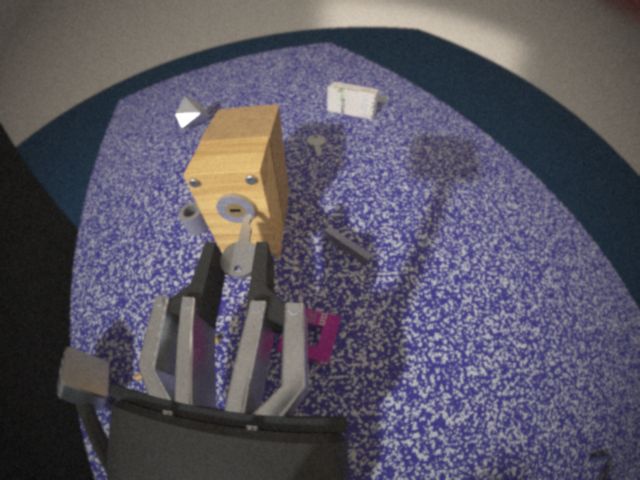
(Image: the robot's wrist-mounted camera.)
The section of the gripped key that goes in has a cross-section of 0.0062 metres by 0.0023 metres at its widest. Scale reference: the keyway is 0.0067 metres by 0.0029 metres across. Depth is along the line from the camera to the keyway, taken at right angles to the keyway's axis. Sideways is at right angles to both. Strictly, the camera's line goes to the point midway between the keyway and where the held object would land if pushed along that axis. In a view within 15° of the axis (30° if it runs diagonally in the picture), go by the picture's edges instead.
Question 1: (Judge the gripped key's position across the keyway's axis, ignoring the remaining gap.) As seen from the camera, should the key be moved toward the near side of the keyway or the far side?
far
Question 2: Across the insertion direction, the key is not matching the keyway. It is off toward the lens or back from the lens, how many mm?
Toward the lens, 4.1 mm.
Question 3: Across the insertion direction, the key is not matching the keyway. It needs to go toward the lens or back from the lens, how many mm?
Back from the lens, 4.1 mm.
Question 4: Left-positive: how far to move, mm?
8.8 mm
